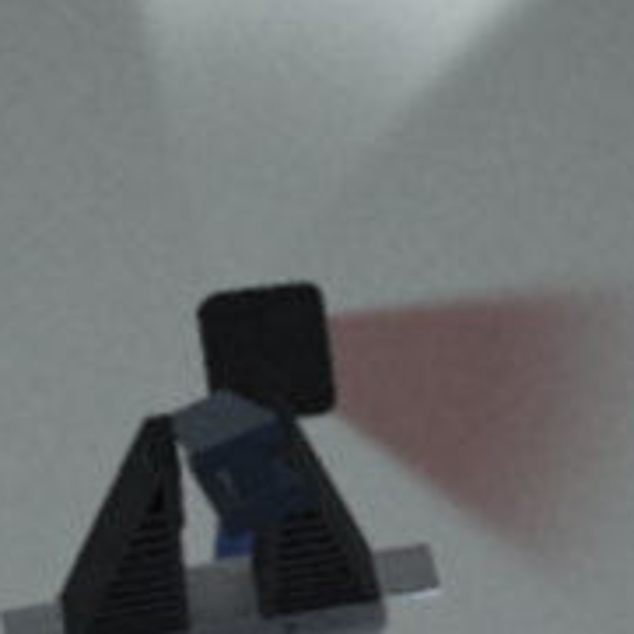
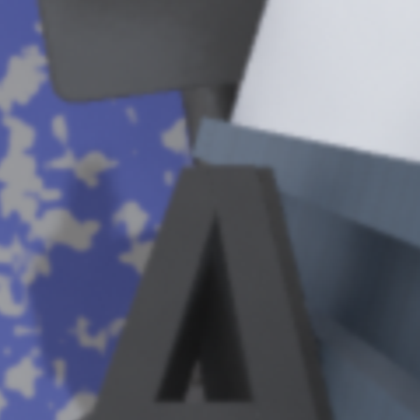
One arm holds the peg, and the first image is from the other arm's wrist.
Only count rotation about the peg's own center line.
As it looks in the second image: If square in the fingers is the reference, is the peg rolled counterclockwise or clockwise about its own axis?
Clockwise

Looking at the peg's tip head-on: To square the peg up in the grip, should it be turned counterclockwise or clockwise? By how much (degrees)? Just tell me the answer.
16 deg clockwise

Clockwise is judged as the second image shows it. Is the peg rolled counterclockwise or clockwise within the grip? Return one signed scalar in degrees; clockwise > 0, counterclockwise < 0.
16

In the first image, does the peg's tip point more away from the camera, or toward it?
Toward

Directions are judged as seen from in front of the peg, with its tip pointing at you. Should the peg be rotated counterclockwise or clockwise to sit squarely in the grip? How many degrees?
16 deg clockwise
